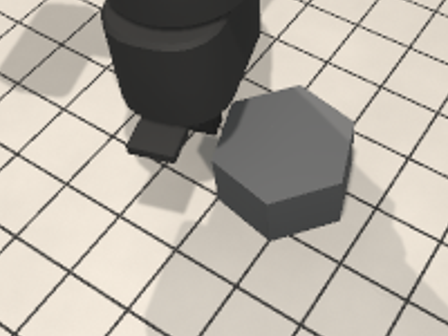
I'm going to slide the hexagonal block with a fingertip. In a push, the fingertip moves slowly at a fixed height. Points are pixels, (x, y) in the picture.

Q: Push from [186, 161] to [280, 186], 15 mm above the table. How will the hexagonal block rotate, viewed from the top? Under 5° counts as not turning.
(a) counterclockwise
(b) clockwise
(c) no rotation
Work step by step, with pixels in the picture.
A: In the picture, it goes mostly right.
The center of mass is at [285, 161].
The push's line passes below the center of mass.
Pushing right, below the center of mass, turns it counterclockwise.
Answer: a
